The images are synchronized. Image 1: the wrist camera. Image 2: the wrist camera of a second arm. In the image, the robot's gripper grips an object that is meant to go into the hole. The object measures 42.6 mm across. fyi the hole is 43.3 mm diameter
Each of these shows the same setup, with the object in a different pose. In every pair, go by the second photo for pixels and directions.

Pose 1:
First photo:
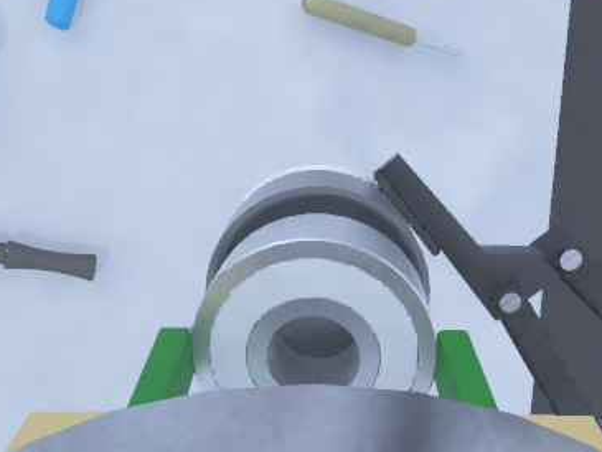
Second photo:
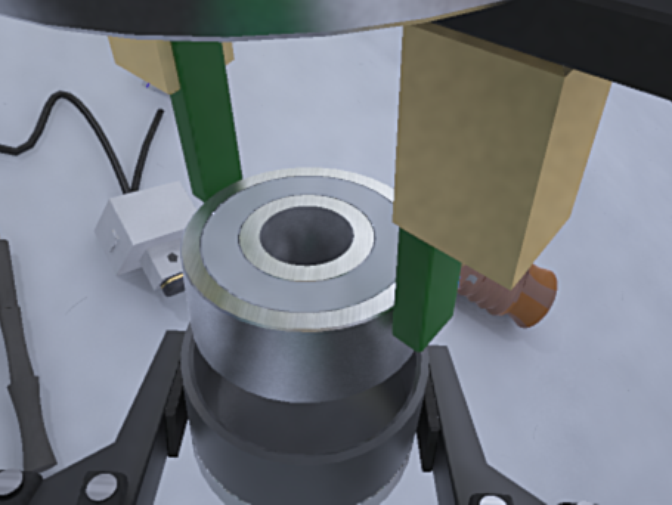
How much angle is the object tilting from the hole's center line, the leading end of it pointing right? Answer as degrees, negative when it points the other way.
+2
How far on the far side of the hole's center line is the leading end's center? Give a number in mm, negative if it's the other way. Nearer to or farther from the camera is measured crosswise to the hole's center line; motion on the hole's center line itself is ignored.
+0.1
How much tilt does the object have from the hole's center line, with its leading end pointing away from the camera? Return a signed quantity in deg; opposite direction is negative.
-2
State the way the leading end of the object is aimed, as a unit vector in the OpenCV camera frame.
[0.00, 0.86, 0.52]

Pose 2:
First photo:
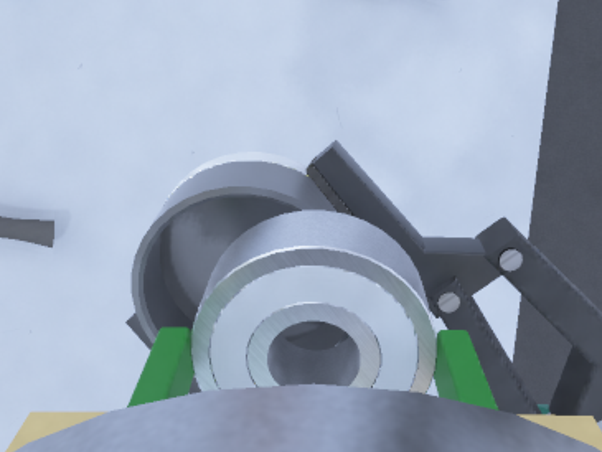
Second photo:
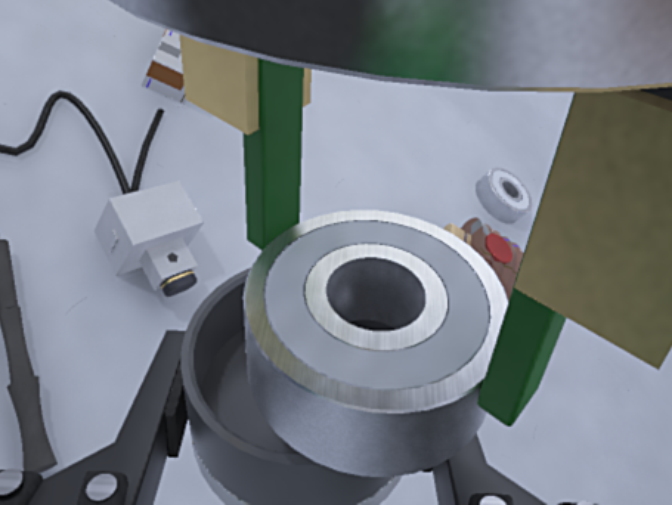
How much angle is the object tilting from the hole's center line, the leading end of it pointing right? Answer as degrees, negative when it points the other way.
0
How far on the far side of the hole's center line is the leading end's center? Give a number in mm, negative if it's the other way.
-7.5
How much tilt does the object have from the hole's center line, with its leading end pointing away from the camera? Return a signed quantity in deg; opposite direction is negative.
-1
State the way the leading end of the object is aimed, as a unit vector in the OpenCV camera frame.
[-0.03, 0.84, 0.54]

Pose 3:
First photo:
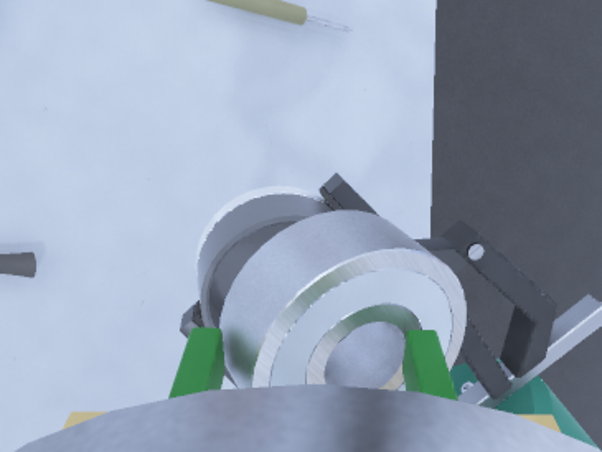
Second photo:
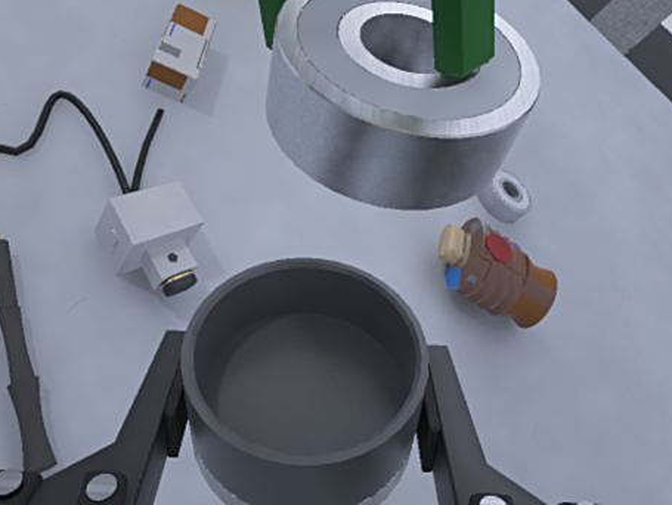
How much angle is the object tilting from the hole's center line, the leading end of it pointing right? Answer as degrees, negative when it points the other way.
-8
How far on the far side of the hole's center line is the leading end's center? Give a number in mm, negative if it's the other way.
+16.3
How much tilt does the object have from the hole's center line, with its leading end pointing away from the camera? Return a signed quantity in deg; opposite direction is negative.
+11
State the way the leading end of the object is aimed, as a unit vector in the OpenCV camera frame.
[-0.16, 0.70, 0.70]
